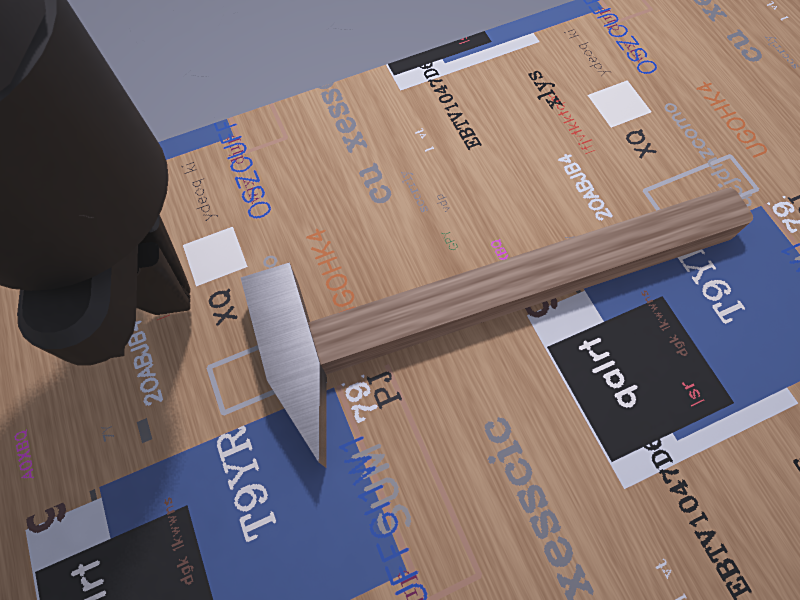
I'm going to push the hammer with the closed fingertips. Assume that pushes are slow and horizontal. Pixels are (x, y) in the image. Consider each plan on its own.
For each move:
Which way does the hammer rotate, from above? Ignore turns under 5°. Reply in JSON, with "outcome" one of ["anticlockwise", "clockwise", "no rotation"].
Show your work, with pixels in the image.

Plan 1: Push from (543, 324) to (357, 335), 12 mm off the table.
Center of mass: (325, 338)
The line of the push goes through the center of mass.
The fingertip meets that side 74° from head-on, so it slides along it, and the force ends up right of the center of mass.
That turns it counterclockwise.
Answer: {"outcome": "anticlockwise"}

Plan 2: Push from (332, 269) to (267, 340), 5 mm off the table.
Center of mass: (325, 338)
Looking along the push, its line passes 25 mm right of the center of mass.
Pushing on the right turns it counterclockwise.
Answer: {"outcome": "anticlockwise"}
